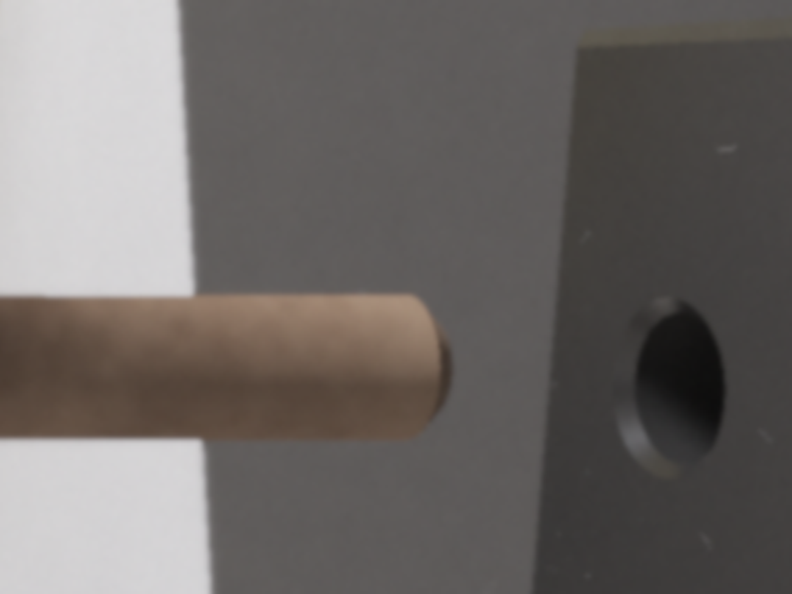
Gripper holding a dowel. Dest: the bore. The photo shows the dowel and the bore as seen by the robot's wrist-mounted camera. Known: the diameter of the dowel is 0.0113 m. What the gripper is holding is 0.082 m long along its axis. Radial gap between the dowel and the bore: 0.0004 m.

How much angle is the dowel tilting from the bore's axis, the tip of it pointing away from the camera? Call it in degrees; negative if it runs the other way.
0.0
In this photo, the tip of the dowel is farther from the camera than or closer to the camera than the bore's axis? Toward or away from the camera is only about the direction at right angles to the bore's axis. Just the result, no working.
closer
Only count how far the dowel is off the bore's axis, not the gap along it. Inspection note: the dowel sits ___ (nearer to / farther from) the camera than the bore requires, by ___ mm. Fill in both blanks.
Nearer to, 1.8 mm
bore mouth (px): (666, 387)
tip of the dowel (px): (428, 367)
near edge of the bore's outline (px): (716, 388)
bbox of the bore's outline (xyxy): [620, 311, 716, 464]
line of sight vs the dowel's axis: 64.2°
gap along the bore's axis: 19.6 mm
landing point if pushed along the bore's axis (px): (680, 367)
